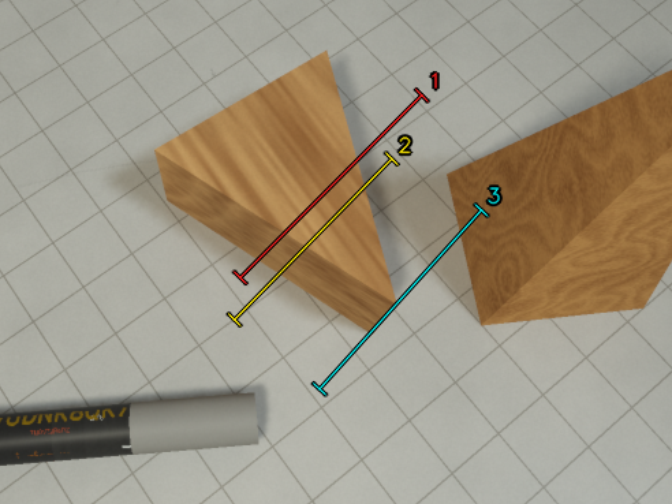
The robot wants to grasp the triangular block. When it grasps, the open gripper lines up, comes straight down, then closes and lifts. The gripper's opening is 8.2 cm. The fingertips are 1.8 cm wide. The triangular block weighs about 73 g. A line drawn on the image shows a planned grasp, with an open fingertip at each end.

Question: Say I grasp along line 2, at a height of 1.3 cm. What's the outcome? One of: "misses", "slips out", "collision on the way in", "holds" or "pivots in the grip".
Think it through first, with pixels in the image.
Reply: Open fingertips: (234, 319) and (391, 158)
Way in: clear.
The fingers overlap it by 3.1 cm from their tips.
Width at the pads: 3.8 cm
Once gripped, the pads press on it about 20° from head-on.
Weight: about 73 g
Center of mass: (286, 189), 1.7 cm horizontally from the middle of where it's gripped
The pads can hold that.
Answer: holds
